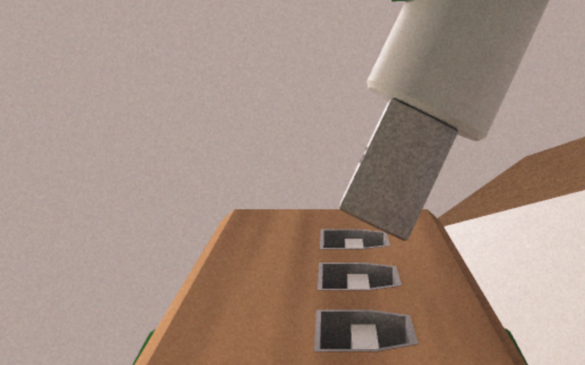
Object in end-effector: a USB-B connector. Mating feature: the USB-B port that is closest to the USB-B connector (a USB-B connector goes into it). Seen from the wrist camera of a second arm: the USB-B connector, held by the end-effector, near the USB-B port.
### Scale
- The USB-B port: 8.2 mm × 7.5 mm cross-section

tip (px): (371, 222)
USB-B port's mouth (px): (358, 276)
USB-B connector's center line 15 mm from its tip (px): (435, 88)
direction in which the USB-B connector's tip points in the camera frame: [-0.44, 0.89, -0.11]
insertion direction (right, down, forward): [0.00, 1.00, 0.01]
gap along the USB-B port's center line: 6 mm
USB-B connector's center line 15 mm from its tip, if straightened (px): (372, 72)
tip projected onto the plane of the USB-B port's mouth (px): (371, 285)
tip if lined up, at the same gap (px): (358, 215)

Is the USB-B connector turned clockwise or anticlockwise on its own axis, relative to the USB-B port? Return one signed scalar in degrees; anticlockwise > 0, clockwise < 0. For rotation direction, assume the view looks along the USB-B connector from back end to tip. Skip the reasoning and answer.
-3

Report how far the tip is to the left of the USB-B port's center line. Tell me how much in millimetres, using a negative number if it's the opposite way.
-1

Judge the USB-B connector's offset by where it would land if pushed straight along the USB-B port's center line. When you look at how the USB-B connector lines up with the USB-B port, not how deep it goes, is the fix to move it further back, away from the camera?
Yes

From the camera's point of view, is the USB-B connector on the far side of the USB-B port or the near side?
The near side

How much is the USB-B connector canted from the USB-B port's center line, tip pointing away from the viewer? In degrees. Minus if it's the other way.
-9

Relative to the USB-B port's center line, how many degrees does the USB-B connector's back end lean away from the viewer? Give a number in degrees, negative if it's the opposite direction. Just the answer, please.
+9

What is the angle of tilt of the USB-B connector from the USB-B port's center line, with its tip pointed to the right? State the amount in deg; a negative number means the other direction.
-26

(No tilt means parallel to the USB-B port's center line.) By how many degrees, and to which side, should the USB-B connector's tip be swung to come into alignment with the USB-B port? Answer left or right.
26 degrees, right
